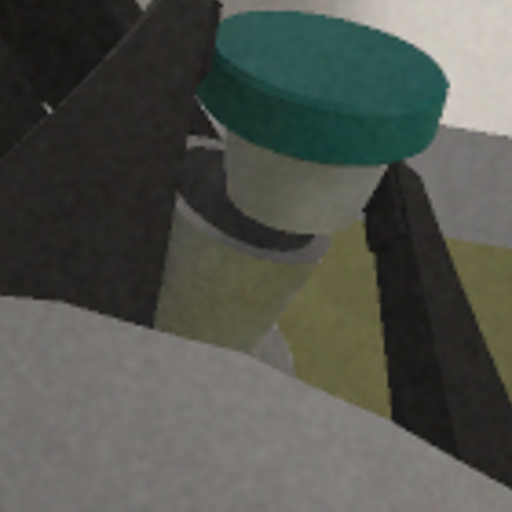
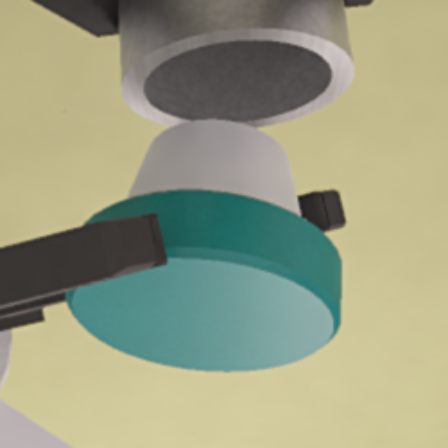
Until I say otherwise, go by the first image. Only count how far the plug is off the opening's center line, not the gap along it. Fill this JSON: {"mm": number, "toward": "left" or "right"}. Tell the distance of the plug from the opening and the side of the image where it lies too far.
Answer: {"mm": 7, "toward": "right"}
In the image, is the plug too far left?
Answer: No
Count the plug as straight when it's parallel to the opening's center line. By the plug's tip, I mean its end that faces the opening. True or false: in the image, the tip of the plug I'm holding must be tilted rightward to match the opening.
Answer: False
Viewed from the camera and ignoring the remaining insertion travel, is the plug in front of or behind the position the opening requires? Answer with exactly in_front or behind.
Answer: in_front
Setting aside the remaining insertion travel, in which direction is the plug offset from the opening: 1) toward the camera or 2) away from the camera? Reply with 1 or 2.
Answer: 1
